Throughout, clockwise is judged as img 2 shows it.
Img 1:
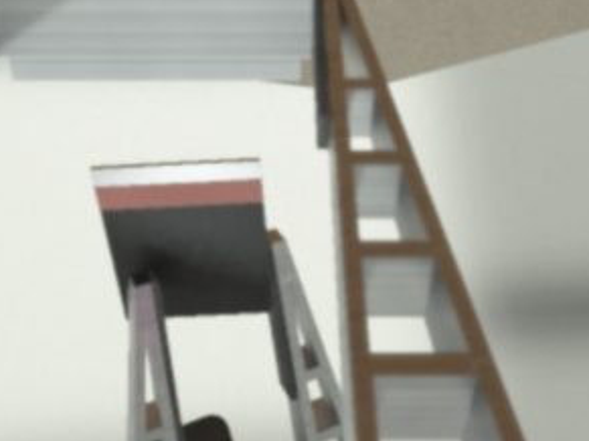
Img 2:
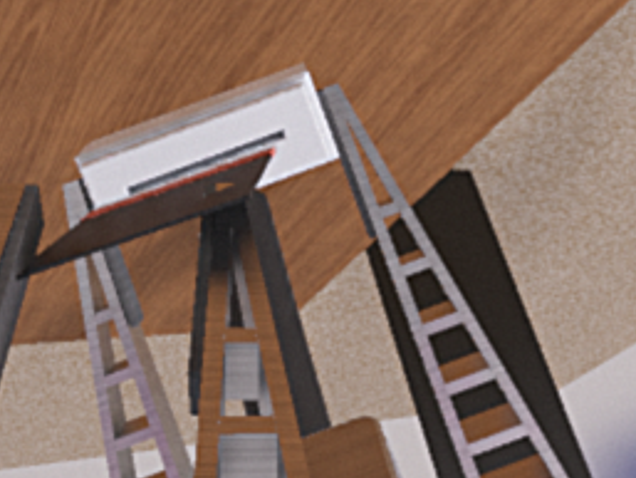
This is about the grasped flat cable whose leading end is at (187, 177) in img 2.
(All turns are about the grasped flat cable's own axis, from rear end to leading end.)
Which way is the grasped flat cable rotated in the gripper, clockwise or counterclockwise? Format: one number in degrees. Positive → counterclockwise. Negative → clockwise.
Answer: 20
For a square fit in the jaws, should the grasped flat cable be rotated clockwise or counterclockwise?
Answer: clockwise
